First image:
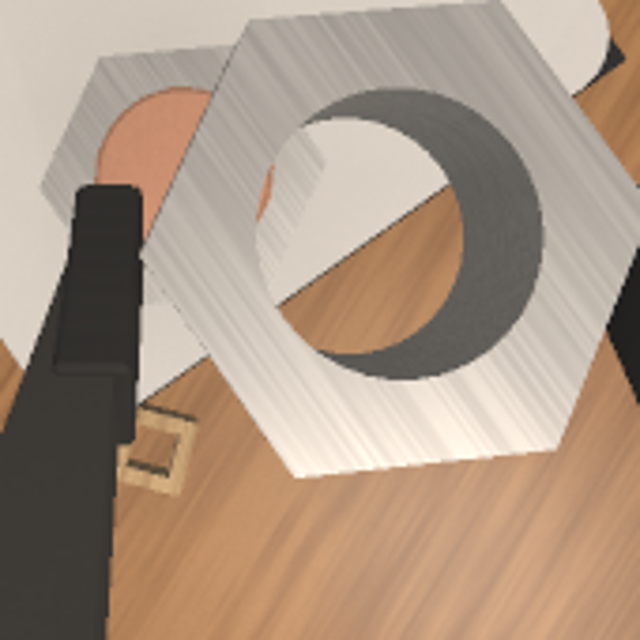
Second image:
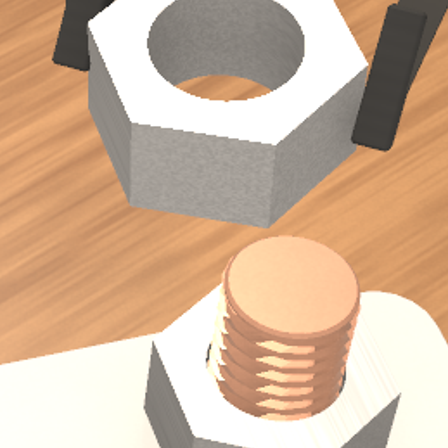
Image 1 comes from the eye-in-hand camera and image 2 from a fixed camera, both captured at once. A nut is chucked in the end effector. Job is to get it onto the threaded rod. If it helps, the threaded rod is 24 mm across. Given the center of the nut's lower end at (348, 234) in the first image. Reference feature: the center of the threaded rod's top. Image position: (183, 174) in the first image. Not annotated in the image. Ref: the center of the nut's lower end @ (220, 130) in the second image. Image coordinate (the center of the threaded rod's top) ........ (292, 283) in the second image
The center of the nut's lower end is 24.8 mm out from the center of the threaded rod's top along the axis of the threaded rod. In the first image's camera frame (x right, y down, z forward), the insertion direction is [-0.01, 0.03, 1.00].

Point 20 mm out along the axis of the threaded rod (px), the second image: (309, 203)
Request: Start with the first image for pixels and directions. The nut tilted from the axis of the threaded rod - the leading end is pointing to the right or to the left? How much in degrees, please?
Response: 3° left
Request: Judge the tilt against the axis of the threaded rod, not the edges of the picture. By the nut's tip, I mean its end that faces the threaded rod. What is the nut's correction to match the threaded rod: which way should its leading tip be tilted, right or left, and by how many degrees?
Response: Right, 3 degrees
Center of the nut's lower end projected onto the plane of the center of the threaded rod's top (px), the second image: (204, 231)
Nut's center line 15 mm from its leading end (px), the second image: (224, 67)
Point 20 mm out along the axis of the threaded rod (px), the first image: (184, 174)
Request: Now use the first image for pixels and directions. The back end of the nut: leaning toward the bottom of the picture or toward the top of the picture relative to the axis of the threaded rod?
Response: Up
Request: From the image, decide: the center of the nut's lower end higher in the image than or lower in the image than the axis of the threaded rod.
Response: Lower
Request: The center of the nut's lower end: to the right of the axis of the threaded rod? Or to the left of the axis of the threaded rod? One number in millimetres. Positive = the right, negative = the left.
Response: 17
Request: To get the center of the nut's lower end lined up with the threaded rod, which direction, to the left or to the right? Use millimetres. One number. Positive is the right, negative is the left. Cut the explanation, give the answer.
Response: -17
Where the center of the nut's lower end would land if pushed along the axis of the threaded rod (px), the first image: (315, 223)
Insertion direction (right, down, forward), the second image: [-0.01, 0.66, 0.75]
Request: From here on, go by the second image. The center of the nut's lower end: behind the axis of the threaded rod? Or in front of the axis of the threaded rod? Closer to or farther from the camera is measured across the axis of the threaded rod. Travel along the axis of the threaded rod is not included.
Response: Behind
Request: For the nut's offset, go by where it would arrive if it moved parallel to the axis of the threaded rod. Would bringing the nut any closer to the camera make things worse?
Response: No
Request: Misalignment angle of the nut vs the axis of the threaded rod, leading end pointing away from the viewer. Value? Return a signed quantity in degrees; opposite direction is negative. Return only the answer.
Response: 4
